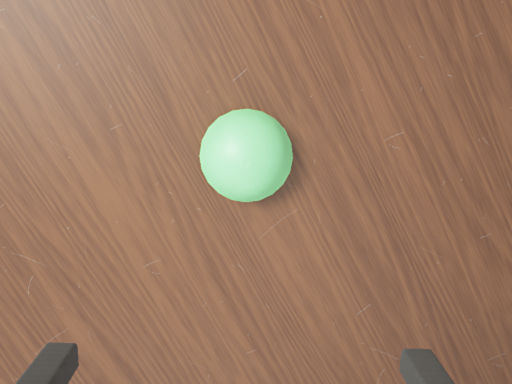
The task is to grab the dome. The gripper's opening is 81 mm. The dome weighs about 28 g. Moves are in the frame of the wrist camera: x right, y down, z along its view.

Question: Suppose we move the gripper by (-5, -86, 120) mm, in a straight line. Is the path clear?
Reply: Yes.
